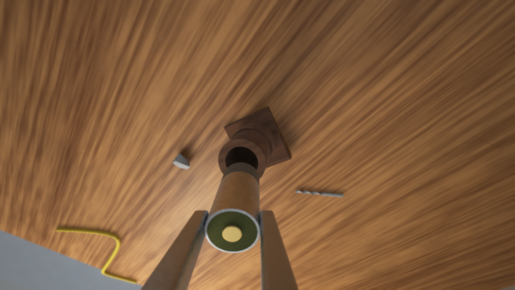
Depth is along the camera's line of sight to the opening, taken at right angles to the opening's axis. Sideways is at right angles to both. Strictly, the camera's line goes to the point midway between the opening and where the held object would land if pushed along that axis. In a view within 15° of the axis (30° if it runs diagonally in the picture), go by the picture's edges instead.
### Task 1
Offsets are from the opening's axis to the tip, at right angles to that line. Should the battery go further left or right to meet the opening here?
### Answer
left
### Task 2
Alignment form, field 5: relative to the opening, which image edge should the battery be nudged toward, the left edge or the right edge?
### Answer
Left edge
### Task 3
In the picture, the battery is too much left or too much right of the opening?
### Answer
Too much right
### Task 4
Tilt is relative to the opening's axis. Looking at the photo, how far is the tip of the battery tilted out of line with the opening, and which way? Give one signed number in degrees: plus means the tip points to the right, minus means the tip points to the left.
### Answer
-9.6°
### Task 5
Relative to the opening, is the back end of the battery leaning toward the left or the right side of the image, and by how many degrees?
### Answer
Toward the right side, 9.6 degrees
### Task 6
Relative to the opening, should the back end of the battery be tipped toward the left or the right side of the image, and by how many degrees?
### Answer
Toward the left side, 9.6 degrees
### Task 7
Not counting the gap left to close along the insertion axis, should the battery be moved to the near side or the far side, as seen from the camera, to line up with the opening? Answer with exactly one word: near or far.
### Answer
near
